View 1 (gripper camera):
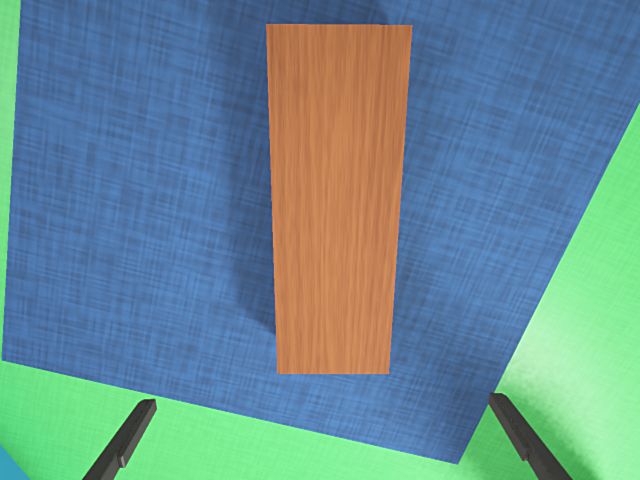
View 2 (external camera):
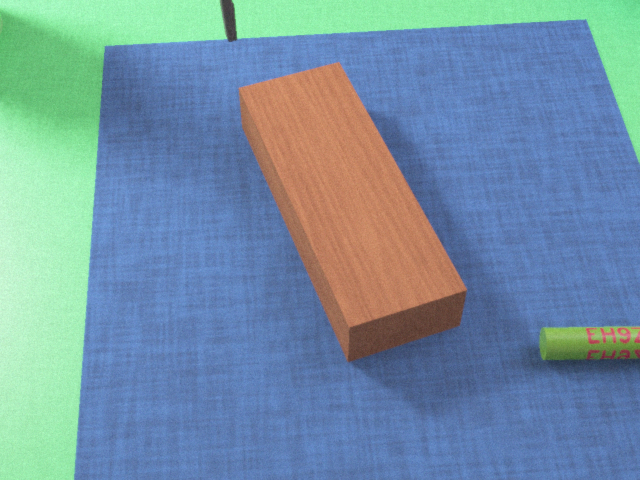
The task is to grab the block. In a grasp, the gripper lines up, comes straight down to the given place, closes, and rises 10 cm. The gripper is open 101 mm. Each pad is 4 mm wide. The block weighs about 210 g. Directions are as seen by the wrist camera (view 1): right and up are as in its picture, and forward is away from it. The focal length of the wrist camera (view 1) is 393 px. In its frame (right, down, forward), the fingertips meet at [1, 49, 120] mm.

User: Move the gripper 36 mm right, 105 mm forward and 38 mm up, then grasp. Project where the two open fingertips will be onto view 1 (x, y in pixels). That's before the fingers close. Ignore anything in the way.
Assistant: [296, 261] and [473, 258]

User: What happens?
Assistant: A finger hits the block on the way in.

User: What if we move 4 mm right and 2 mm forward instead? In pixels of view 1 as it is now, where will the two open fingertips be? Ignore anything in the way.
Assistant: [172, 400] and [497, 394]

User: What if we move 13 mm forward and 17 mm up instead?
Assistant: [173, 336] and [471, 331]

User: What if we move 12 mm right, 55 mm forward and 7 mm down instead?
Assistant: [235, 367] and [462, 363]

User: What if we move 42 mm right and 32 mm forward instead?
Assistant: [299, 367] and [560, 362]
